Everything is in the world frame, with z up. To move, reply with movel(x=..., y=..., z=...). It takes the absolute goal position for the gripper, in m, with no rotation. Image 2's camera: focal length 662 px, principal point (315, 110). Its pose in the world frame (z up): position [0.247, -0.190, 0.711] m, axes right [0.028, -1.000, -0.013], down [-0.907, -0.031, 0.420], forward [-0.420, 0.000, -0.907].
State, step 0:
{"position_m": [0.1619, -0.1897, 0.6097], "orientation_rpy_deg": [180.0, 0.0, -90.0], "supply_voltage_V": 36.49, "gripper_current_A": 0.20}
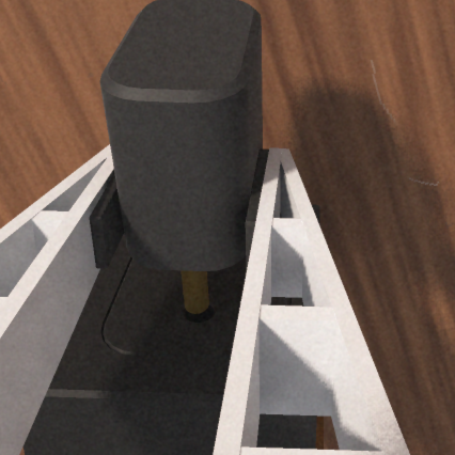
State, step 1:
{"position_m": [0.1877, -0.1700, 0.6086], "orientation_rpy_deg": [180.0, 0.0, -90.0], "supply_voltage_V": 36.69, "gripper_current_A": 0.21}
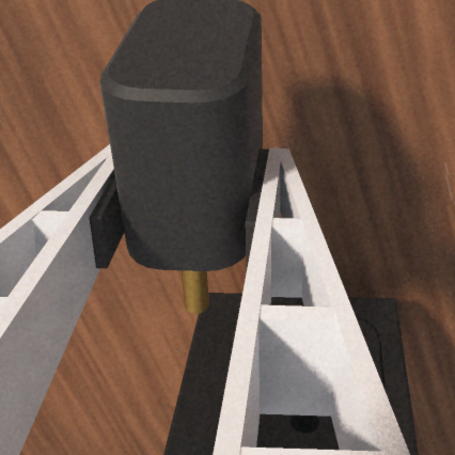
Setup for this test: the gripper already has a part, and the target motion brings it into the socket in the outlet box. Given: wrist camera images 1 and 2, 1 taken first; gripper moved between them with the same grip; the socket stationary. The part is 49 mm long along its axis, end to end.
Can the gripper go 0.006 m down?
movel(x=0.1877, y=-0.1700, z=0.6026)

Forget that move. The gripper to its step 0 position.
movel(x=0.1619, y=-0.1897, z=0.6097)
